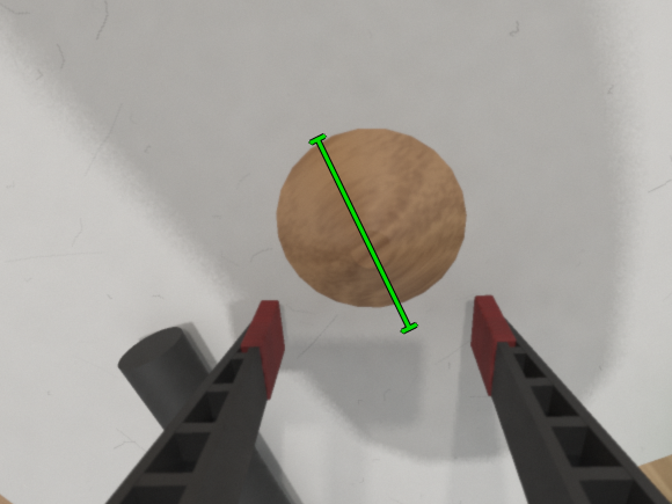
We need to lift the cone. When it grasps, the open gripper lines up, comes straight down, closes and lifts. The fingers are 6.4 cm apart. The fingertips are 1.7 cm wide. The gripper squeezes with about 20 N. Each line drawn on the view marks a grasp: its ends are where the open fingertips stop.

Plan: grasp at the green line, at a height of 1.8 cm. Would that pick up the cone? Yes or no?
No
